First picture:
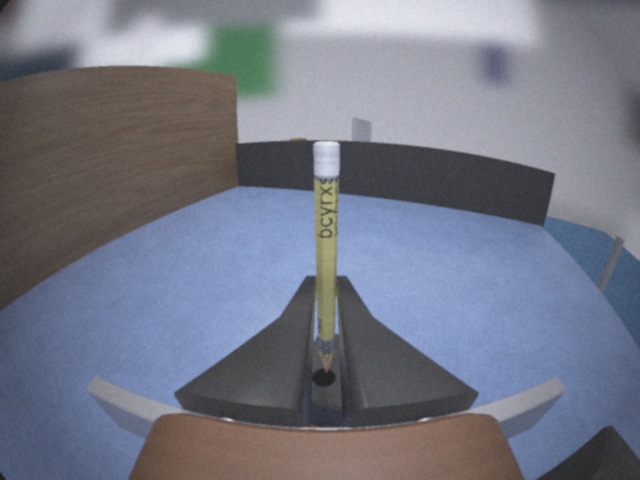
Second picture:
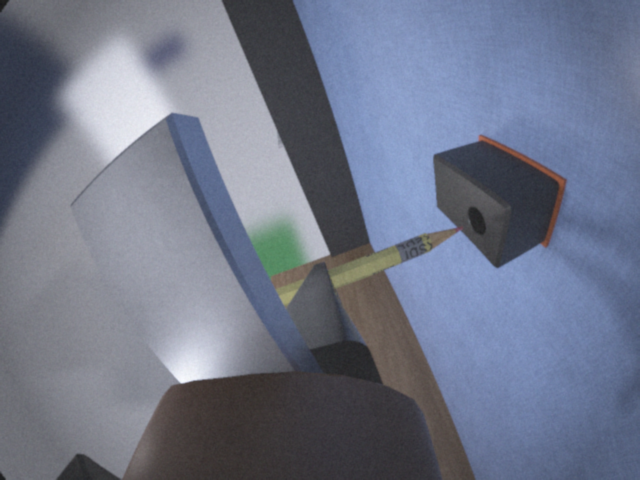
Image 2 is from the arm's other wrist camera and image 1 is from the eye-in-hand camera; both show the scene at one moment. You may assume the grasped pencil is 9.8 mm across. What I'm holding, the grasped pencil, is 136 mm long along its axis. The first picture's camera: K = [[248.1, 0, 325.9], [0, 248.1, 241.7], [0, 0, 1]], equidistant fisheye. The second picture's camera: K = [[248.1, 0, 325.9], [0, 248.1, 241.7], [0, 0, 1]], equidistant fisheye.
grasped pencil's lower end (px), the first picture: (326, 371)
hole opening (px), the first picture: (323, 377)
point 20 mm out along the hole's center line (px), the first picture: (323, 360)
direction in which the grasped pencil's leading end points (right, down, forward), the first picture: [0.00, 0.90, 0.43]
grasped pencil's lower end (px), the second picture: (462, 227)
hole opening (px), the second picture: (476, 221)
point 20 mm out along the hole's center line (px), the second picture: (446, 234)
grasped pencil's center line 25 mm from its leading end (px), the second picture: (420, 245)
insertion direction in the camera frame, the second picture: [0.93, -0.35, -0.05]
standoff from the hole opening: 11.4 mm
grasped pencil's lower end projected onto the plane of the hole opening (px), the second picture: (479, 220)
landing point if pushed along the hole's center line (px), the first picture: (326, 380)

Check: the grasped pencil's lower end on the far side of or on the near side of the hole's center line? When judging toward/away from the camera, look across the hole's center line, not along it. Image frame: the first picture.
near side

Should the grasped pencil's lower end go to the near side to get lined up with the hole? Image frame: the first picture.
no

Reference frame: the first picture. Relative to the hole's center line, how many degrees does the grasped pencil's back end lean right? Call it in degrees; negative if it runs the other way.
0
